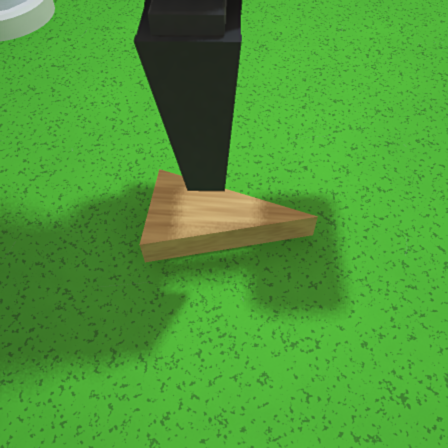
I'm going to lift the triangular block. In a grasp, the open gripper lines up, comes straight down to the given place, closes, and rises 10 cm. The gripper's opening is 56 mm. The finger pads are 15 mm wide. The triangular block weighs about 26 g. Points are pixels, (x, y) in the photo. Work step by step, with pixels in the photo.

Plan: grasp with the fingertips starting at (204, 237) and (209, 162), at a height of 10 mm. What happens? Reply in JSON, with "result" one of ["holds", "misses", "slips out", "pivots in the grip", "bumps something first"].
Way in: a finger hits the triangular block at (218, 229).
Answer: {"result": "bumps something first"}
